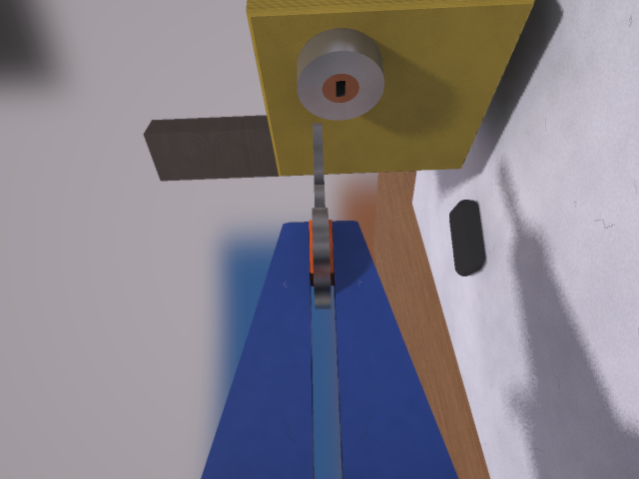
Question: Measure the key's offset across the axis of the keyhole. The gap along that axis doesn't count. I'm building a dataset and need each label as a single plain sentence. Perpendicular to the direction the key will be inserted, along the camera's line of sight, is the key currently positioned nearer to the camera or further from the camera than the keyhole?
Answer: It is positioned nearer to the camera.
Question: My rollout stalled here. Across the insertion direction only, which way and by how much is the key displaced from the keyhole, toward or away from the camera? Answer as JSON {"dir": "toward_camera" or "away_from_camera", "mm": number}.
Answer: {"dir": "toward_camera", "mm": 5}
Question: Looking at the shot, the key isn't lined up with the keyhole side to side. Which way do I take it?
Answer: Right
